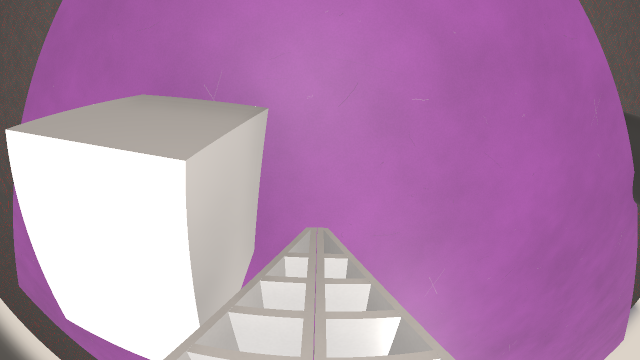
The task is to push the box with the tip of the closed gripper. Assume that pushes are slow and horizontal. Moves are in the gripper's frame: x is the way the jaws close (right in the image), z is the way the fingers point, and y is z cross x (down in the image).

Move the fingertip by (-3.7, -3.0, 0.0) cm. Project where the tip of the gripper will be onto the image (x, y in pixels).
(211, 163)

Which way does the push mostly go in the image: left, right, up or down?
left

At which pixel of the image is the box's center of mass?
(156, 211)

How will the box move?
It slides, and turns counterclockwise by about 25° (seen from above).

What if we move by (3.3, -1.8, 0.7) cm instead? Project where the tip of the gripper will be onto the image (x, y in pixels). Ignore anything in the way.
(403, 193)

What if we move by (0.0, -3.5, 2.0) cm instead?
(319, 138)

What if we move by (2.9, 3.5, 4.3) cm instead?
(366, 251)

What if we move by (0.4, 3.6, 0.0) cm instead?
(323, 306)

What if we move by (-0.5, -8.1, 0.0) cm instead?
(306, 7)

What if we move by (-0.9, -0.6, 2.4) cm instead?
(297, 198)

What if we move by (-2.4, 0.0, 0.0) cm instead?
(253, 238)
